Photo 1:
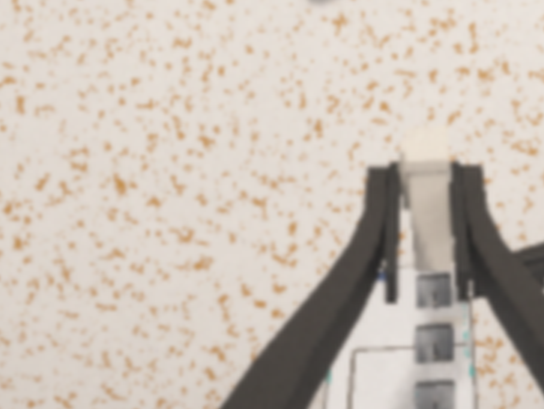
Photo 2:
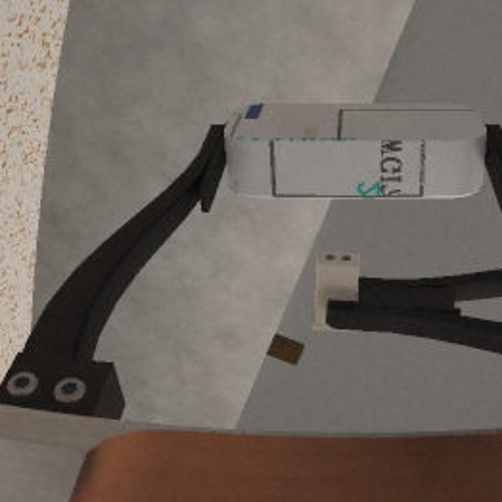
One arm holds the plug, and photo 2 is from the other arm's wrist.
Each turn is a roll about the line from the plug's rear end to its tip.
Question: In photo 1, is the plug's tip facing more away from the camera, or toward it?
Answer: Away
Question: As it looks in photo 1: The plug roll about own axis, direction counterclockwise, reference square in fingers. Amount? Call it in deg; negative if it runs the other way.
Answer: 0
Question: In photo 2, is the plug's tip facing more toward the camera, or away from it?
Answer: Toward
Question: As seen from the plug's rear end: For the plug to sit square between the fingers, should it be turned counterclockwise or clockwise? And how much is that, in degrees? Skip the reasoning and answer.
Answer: 0°
